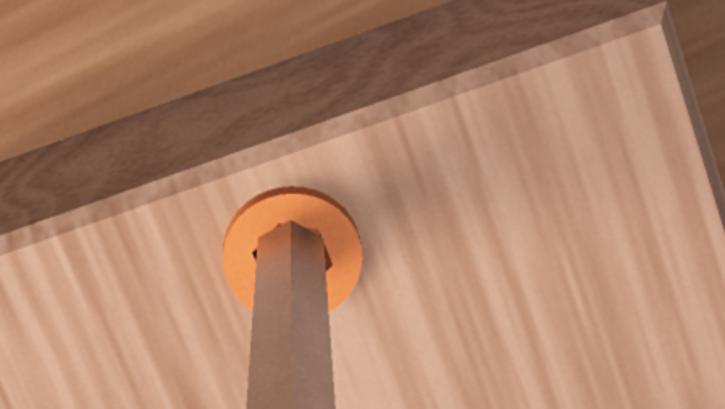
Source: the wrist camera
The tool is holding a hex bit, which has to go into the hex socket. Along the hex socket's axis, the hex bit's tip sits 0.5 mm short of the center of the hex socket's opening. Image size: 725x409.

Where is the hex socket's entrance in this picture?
(292, 258)

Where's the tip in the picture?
(290, 254)

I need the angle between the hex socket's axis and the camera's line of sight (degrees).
26°

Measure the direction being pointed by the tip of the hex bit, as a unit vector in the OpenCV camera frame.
[0.02, -0.16, 0.99]

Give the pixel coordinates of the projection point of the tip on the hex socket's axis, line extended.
(292, 260)

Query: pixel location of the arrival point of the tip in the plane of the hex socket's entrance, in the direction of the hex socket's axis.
(290, 252)

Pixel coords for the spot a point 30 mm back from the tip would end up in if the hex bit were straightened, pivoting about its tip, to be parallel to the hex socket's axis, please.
(299, 380)

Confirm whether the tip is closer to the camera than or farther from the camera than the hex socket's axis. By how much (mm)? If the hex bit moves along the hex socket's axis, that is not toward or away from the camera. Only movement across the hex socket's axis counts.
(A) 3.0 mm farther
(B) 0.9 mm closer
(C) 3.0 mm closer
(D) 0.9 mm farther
B

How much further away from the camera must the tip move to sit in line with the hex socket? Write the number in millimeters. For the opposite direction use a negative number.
0.9

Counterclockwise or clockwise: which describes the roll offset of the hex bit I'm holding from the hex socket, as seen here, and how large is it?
Clockwise, 20°.

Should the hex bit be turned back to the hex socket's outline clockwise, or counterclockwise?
counterclockwise

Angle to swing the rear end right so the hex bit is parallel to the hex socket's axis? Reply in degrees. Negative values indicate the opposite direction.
1

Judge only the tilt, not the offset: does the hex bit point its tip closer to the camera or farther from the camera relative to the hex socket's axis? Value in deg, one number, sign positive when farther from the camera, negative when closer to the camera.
5

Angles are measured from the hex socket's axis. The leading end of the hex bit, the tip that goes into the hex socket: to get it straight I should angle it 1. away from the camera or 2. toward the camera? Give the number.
2

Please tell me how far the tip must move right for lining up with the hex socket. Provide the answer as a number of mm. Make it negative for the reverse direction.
0.2
